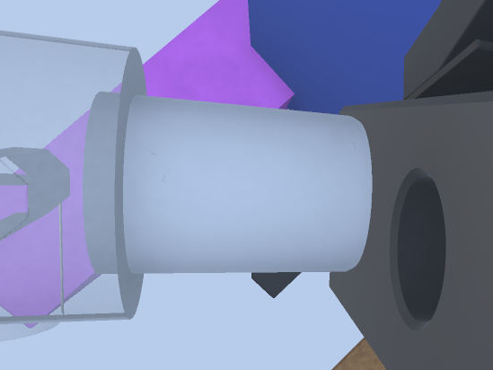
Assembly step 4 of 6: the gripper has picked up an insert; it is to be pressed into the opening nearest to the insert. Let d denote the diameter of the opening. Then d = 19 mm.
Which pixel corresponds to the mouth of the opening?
(413, 248)
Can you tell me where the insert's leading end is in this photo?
(351, 194)
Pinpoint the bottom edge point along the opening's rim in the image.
(411, 322)
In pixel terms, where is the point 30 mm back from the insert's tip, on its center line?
(46, 181)
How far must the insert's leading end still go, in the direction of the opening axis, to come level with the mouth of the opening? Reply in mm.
9 mm
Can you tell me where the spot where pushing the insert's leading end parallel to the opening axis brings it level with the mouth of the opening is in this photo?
(425, 198)
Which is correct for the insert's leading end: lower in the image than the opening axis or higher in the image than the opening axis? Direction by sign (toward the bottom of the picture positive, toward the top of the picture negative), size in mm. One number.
-6
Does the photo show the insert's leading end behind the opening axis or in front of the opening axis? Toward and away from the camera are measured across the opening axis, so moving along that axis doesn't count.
in front
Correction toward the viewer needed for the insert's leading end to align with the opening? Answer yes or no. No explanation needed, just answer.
no
